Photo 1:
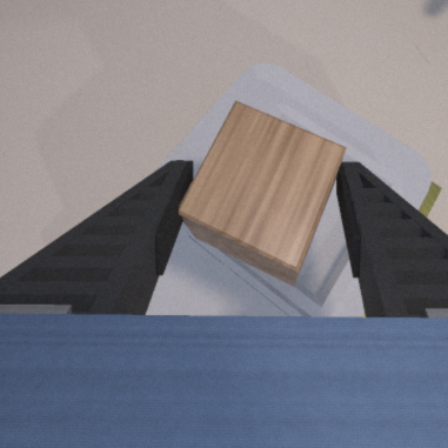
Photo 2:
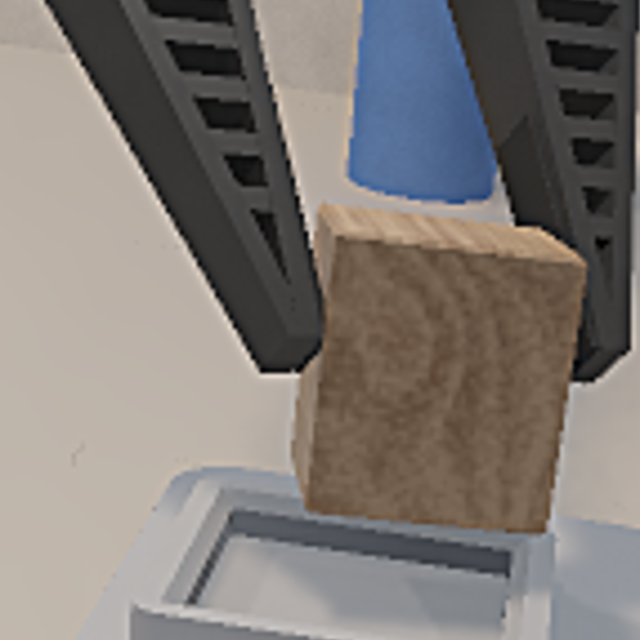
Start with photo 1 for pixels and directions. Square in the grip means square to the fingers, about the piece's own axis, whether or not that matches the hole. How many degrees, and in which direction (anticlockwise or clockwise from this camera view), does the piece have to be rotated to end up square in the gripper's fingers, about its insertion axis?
24°, anticlockwise
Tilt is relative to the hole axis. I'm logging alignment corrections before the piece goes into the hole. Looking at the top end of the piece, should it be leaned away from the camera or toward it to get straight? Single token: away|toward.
away
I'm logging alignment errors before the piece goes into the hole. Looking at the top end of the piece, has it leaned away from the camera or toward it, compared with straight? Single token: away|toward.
toward
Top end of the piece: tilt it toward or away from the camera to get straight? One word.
away
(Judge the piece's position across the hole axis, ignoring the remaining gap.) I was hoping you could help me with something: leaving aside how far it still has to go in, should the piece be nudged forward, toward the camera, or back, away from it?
back
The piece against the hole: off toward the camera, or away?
toward the camera
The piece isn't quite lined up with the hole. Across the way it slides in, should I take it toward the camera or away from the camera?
away
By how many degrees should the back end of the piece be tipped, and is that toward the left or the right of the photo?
2°, toward the right.
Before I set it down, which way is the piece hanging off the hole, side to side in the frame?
Left
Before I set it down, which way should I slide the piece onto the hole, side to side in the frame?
Right
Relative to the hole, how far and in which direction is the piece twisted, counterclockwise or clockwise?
It's twisted 11° counterclockwise.
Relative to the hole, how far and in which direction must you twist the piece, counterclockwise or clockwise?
Twist it 11° clockwise.
